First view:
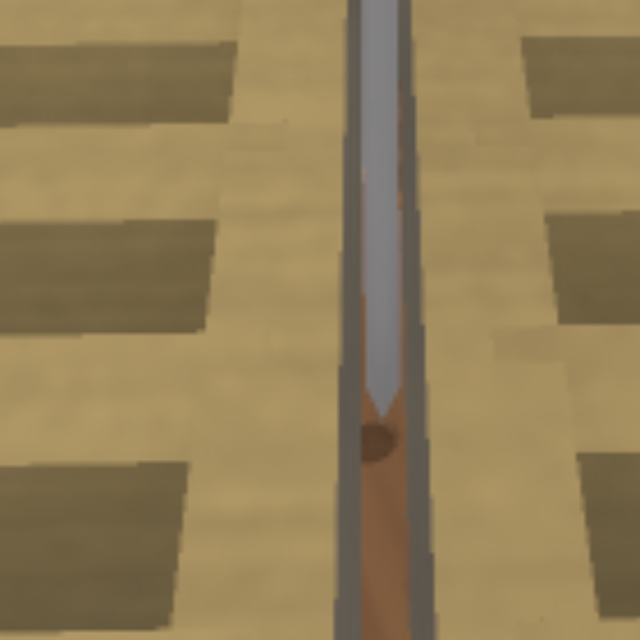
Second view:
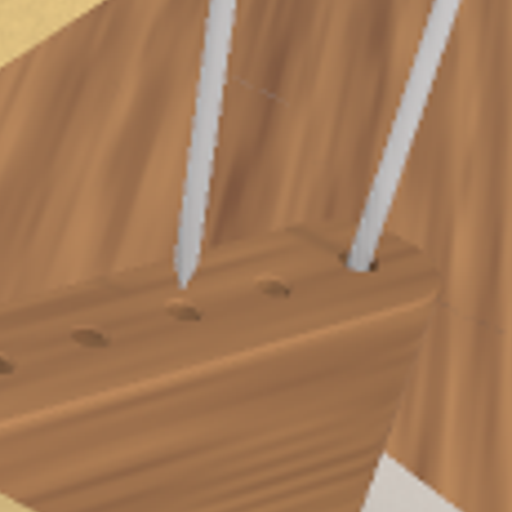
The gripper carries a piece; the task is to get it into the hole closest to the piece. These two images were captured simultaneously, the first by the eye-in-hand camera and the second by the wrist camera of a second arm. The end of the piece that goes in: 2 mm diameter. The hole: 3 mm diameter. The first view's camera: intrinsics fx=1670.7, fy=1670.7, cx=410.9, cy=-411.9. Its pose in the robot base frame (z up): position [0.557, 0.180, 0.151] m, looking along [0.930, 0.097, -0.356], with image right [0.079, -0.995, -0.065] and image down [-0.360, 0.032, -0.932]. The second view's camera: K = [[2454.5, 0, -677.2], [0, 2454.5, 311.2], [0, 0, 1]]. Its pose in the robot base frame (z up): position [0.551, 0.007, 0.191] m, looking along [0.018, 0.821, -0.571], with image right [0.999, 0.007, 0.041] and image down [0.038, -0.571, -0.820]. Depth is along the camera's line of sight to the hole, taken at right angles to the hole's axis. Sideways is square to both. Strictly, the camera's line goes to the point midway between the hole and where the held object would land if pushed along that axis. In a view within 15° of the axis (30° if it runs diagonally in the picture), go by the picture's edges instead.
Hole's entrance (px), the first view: (369, 438)
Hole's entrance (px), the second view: (183, 310)
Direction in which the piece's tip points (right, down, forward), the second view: [0.11, 0.77, 0.63]

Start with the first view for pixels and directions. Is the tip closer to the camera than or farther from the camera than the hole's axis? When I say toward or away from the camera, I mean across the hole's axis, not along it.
Closer
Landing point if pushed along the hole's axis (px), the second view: (174, 316)
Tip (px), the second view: (182, 287)

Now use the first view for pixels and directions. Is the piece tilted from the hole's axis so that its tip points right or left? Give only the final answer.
Left

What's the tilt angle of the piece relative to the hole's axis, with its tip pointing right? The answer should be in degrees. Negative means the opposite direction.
-3
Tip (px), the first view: (383, 415)
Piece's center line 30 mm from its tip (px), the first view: (379, 59)

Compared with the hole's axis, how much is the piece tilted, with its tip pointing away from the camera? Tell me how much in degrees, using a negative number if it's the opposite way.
9

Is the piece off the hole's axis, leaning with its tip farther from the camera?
Yes
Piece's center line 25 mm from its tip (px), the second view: (214, 60)
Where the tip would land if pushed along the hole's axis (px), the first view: (386, 455)
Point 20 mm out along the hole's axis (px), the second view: (238, 123)

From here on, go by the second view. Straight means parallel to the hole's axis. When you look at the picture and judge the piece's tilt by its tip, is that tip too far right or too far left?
The tip is too far right.
